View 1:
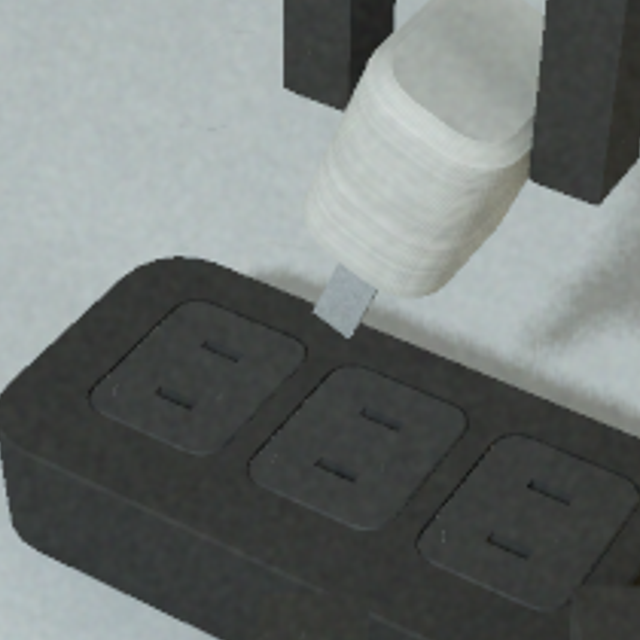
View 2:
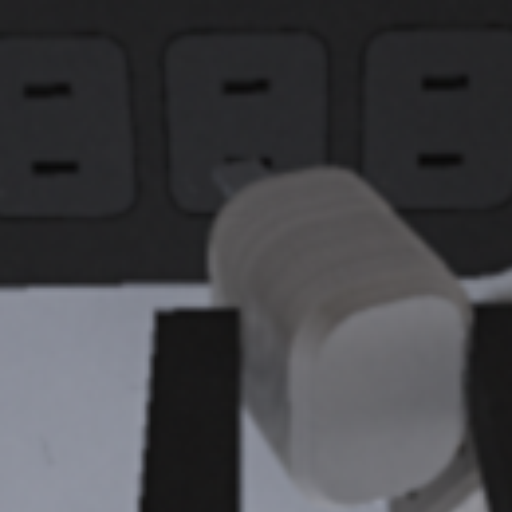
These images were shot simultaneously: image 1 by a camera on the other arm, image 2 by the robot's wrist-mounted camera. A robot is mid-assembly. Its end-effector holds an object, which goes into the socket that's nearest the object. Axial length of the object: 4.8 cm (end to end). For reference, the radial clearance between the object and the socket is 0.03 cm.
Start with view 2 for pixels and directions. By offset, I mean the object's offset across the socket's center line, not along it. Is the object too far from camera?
No

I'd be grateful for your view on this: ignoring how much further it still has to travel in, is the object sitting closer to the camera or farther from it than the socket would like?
closer

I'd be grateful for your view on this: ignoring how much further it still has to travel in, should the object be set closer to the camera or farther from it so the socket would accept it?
farther

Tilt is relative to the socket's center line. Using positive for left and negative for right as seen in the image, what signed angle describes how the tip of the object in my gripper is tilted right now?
20.9°

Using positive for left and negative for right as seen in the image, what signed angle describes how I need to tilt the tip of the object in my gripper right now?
-20.9°

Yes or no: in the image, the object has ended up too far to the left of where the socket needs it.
Yes

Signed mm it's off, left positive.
2 mm
